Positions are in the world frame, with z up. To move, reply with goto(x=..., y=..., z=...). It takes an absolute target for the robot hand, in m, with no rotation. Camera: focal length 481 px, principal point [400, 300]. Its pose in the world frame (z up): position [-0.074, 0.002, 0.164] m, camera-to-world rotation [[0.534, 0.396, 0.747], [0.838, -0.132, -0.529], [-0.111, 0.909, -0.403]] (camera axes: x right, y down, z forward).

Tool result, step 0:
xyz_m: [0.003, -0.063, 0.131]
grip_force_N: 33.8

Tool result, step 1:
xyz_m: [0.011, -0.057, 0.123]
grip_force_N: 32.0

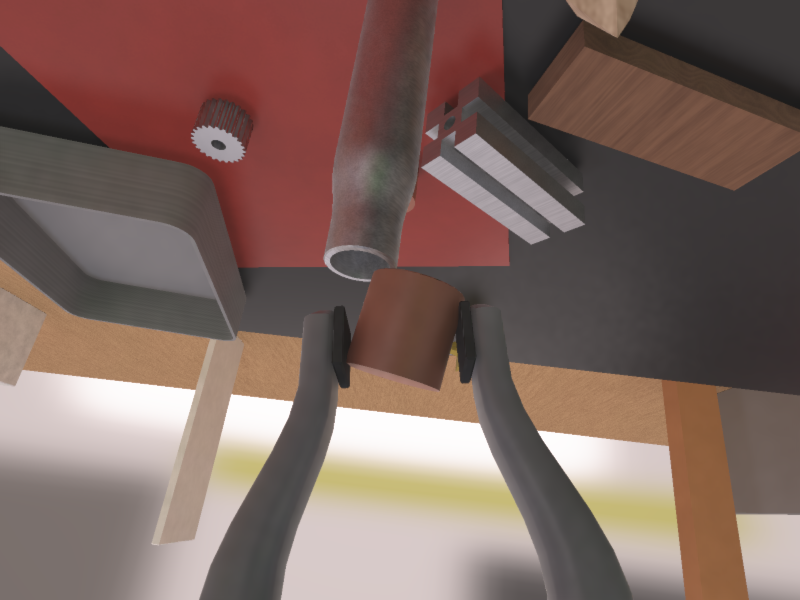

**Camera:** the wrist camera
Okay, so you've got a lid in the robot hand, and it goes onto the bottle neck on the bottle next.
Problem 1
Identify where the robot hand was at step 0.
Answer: [0.003, -0.063, 0.131]
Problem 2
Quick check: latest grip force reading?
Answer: 32.0 N
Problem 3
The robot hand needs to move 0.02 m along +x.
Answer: goto(x=0.031, y=-0.057, z=0.123)
